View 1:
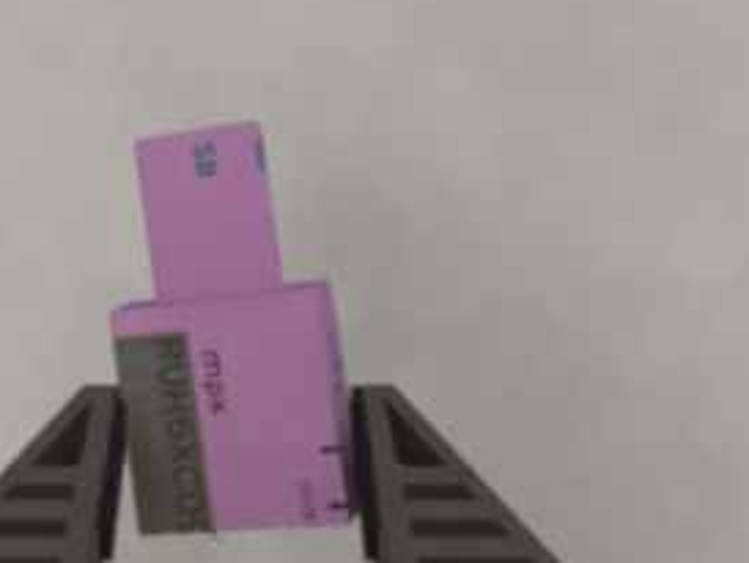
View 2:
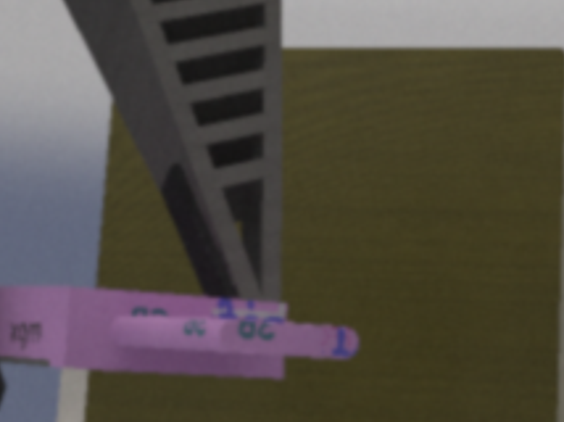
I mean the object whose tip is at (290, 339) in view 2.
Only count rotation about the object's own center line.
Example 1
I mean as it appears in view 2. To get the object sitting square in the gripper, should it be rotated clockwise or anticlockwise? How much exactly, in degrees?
18 deg anticlockwise
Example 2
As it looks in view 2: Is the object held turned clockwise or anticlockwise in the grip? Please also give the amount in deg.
18 deg clockwise
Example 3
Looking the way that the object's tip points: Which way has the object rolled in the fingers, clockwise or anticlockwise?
anticlockwise
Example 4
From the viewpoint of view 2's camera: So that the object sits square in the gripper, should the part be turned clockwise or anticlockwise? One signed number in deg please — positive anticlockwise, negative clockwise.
+18
